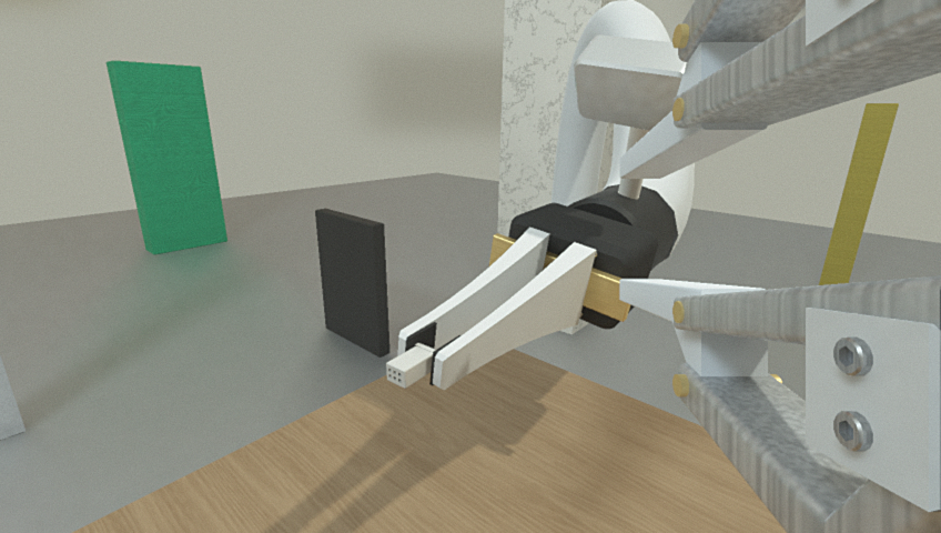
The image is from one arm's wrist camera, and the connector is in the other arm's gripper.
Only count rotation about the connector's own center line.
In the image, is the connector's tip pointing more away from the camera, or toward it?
Toward
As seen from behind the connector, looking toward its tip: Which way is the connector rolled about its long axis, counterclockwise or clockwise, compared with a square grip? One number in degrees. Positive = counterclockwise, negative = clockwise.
-8
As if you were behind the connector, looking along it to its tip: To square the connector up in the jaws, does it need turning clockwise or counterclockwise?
Counterclockwise
